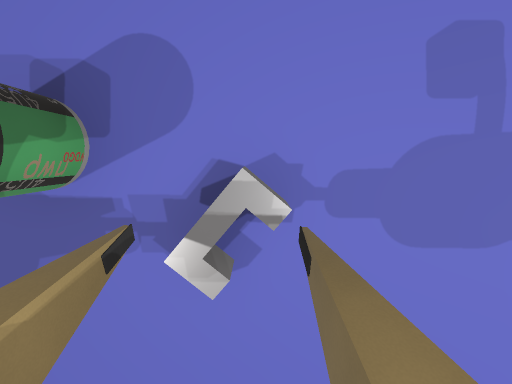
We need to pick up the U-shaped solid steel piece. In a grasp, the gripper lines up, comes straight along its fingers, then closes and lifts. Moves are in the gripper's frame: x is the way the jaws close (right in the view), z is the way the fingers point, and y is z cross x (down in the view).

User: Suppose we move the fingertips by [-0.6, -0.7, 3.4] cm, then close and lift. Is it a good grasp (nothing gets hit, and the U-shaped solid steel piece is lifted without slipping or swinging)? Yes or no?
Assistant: No

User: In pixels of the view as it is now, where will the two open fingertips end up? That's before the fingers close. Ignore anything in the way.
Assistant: [145, 195] and [283, 196]
